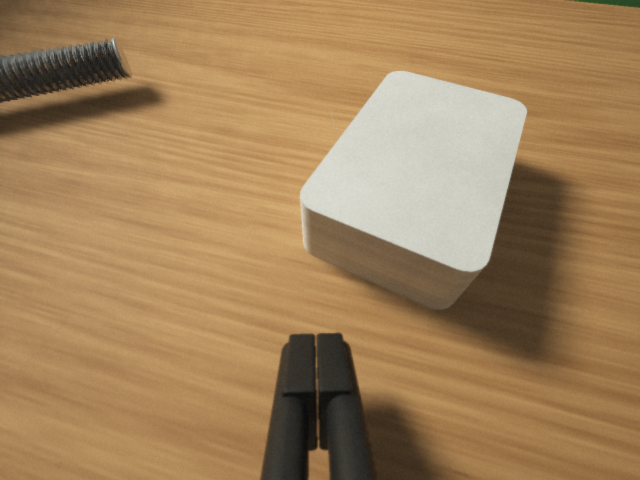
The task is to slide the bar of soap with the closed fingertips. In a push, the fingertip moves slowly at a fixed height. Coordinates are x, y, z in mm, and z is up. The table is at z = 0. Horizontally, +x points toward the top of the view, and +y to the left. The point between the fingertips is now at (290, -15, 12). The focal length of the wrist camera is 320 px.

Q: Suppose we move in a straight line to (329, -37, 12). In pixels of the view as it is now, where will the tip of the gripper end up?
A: (382, 239)

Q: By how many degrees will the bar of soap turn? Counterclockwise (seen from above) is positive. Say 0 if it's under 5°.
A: 0
